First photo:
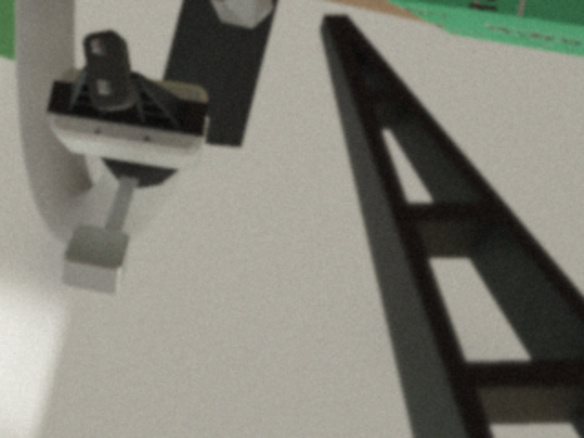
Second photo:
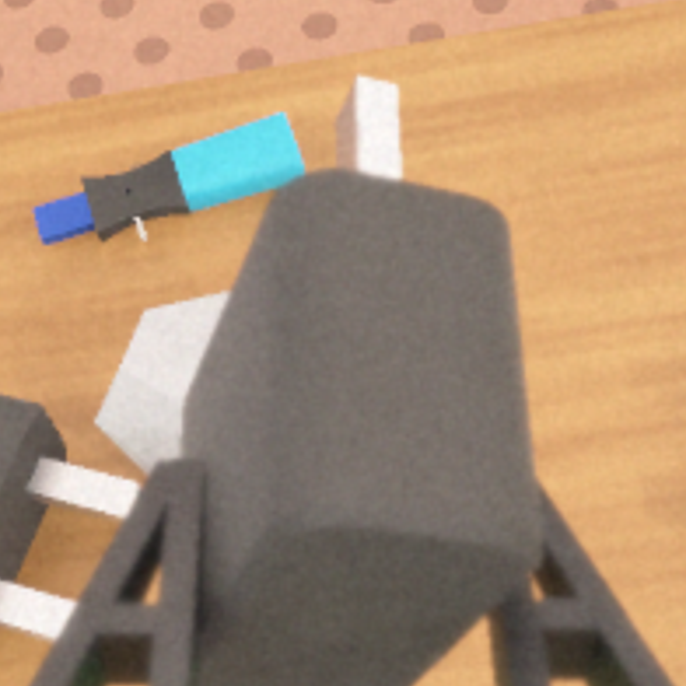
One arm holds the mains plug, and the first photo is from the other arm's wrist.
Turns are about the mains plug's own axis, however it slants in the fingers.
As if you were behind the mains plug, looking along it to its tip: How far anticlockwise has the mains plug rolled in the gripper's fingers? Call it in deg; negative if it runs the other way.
-18
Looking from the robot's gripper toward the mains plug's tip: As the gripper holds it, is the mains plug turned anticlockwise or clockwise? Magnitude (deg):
18° clockwise
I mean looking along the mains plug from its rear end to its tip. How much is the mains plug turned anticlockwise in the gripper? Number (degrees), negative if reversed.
-18
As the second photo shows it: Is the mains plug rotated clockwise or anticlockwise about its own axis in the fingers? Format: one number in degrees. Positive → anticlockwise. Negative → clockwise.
-18
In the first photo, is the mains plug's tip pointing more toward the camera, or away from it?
Toward
